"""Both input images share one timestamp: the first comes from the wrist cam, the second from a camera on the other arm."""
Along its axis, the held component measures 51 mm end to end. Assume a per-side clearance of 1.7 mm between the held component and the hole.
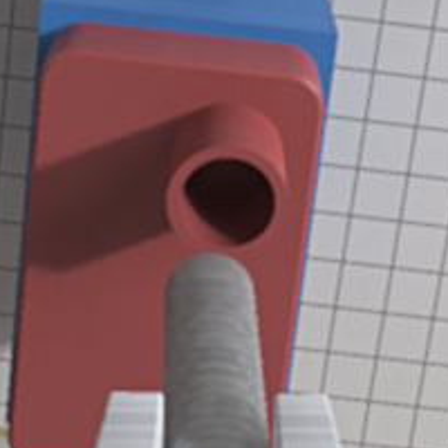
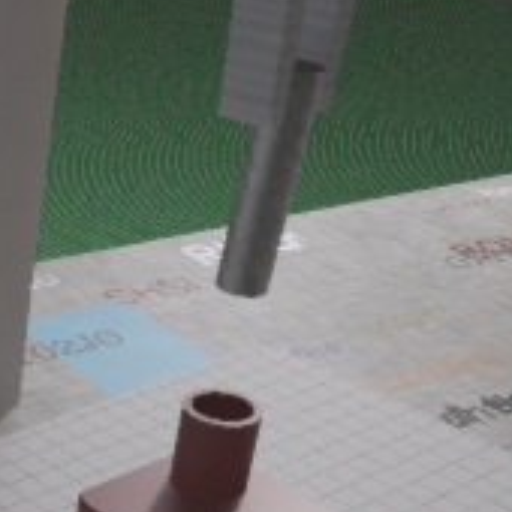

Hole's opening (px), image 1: x=227, y=203
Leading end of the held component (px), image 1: x=209, y=293
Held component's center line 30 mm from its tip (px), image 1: x=213, y=414
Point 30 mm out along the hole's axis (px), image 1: x=227, y=284
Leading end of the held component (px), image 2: x=241, y=286
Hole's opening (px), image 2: x=222, y=406
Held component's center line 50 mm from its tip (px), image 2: x=295, y=69
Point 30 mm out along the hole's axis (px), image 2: x=245, y=295
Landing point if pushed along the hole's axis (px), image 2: x=216, y=409
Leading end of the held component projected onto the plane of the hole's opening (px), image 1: x=212, y=202
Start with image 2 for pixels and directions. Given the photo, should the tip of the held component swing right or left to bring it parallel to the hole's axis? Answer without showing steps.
Right
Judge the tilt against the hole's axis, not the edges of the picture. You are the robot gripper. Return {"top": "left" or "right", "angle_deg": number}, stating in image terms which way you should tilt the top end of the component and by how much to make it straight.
{"top": "left", "angle_deg": 3}
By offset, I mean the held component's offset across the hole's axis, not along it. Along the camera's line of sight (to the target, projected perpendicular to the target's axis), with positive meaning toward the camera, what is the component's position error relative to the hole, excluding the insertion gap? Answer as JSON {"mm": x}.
{"mm": 2.1}
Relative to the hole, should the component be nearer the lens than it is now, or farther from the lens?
Farther
